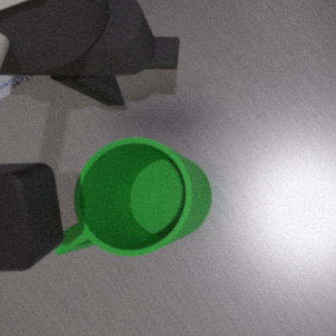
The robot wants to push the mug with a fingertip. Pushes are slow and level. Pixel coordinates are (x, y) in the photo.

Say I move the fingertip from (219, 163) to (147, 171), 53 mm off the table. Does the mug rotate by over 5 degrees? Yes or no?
Yes

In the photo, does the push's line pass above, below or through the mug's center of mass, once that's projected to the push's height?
Above it

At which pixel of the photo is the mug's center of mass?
(149, 201)

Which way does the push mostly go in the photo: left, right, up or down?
left
